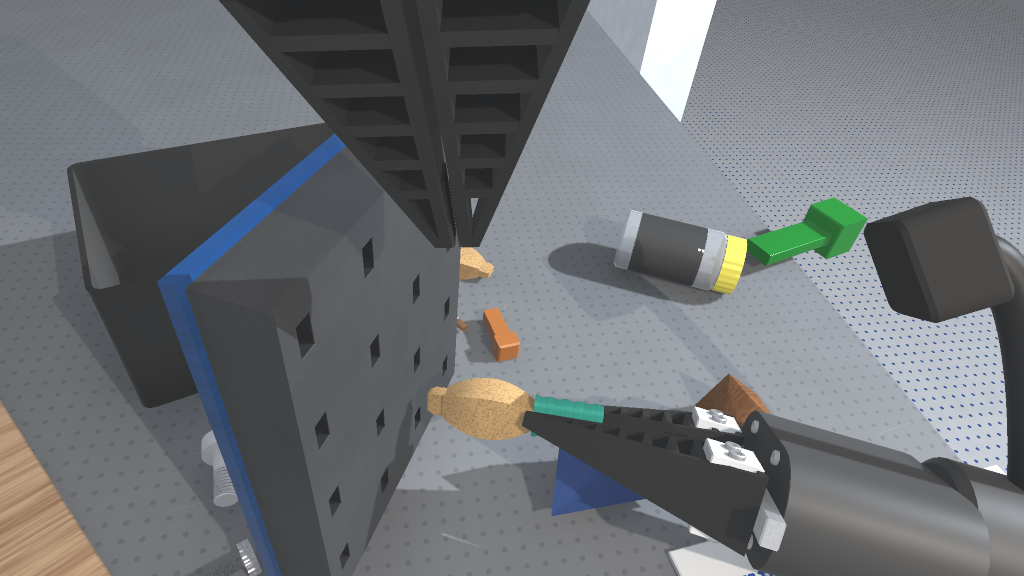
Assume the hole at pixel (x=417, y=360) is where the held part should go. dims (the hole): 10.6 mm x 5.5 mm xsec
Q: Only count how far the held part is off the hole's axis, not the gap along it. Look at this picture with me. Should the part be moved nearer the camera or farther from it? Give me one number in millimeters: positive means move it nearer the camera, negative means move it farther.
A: +8.0 mm

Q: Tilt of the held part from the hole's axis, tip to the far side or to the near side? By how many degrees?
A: 2° to the near side

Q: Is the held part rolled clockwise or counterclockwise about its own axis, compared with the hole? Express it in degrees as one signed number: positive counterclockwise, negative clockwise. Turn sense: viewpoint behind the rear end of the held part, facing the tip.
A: -14

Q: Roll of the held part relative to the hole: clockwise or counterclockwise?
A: clockwise

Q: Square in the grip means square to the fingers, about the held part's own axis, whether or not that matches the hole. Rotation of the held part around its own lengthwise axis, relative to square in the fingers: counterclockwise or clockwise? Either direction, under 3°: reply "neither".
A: counterclockwise

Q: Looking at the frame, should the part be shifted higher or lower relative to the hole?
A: Higher

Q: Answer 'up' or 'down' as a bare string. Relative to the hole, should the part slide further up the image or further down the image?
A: up
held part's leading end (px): [428, 399]
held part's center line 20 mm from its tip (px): [478, 407]
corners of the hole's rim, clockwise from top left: [419, 346], [419, 364], [414, 374], [414, 356]
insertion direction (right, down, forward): [-0.95, -0.26, 0.16]
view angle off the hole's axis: 74°
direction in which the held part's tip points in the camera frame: [-0.99, -0.13, 0.10]
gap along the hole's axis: 7.3 mm
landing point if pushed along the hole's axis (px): [411, 394]
